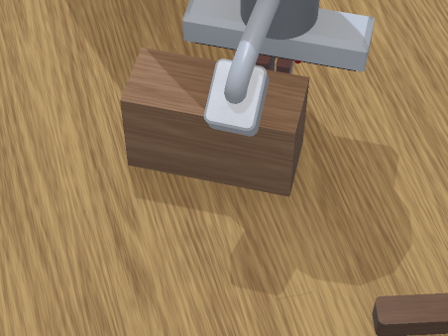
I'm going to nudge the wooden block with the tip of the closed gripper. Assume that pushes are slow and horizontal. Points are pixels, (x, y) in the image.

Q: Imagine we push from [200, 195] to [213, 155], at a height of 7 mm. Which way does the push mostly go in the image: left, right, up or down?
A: up

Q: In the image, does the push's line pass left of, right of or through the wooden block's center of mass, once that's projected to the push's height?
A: Through it

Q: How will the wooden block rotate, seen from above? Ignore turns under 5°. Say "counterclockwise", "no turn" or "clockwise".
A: no turn
